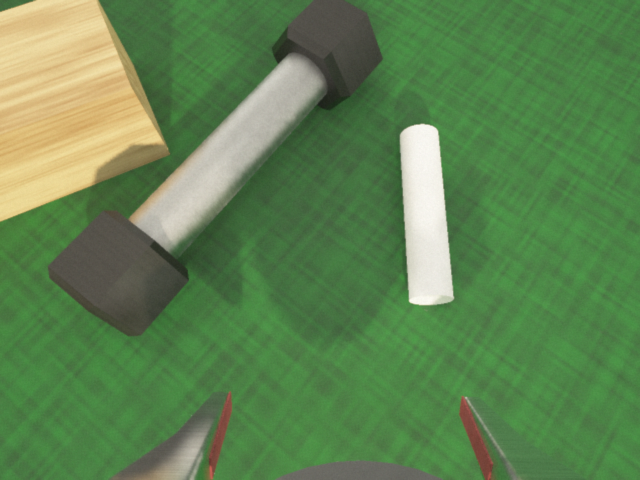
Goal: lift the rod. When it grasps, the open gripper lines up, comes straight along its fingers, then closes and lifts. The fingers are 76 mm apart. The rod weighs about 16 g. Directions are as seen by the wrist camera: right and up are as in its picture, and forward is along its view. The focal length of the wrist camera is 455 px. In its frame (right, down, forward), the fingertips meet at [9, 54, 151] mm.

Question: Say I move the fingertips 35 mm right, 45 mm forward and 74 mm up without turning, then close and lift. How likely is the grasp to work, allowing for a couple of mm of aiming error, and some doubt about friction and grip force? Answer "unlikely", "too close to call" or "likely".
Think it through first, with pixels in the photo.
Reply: Open fingertips: [332, 193] and [508, 195]
Their height above the table: 10 mm
Way in: clear.
The fingers overlap it by 12 mm from their tips.
Width at the pads: 16 mm
Once gripped, the pads press on it head-on.
Weight: about 16 g
Center of mass: [424, 212]
The pads can hold that.
Answer: likely
